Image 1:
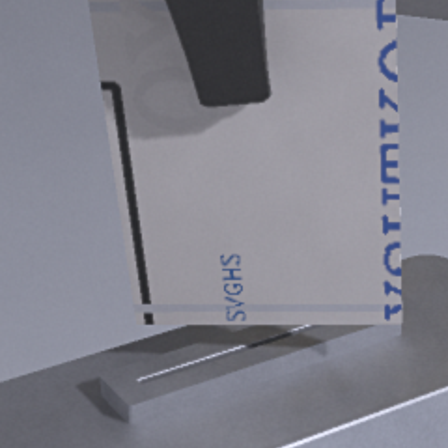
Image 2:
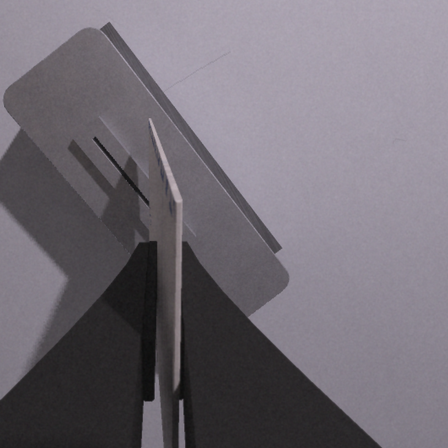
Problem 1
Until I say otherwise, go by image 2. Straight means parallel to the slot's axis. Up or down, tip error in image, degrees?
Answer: Up 4.1°
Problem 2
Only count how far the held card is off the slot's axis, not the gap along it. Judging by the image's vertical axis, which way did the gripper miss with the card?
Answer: Up
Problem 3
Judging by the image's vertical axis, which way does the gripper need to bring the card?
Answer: Down
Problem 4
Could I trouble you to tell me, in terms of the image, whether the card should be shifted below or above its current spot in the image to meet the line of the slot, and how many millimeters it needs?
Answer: Below, 3 mm
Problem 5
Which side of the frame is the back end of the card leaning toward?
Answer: Right
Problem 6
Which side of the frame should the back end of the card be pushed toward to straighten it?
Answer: Left
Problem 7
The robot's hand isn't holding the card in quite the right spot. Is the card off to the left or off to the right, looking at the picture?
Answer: It's off to the right.
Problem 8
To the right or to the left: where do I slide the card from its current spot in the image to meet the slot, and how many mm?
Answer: To the left, 6 mm
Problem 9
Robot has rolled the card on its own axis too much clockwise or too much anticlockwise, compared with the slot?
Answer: clockwise
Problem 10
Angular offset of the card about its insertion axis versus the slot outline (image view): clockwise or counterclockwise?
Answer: clockwise
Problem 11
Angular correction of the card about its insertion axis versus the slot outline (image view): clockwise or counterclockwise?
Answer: counterclockwise
